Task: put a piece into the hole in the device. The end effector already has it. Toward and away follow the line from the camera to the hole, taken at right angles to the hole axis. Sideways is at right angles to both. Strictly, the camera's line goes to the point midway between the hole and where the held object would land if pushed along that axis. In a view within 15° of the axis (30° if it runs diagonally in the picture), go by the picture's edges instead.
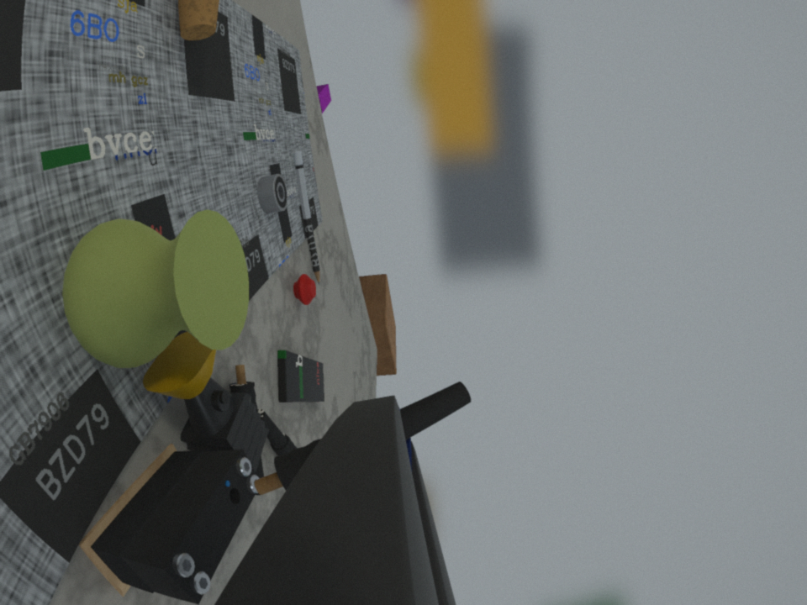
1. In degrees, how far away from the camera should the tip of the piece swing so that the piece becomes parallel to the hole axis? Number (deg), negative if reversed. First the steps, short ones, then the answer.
If it were straight, the piece would be seen about 57° from end-on
It's seen about 70° from end-on
Its rear end leans 70 - 57 = 13° further from the camera, so its tip points nearer to the camera
Answer: 13

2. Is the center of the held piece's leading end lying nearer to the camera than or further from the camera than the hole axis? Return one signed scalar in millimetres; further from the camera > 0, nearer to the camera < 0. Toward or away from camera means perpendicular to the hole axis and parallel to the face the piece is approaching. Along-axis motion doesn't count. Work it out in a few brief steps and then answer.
Tip at [258, 487], hole at [235, 496]
Gap along the axis ≈ 11.5 mm
Pushed straight in, it lands at [230, 488]
Its miss has a component of 4.2 px nearer to the camera
Scale that way ≈ 1.78 px/mm
Offset = 4.2 / 1.78 = 2.4 mm
Answer: -2.4

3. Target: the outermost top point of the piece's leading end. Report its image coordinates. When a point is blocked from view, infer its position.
[255, 480]

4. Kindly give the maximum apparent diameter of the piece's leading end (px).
16 px

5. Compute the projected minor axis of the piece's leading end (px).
5 px

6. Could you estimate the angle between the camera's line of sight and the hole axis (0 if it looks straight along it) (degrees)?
53°

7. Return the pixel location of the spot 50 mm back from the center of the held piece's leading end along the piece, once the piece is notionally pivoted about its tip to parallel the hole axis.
[414, 471]
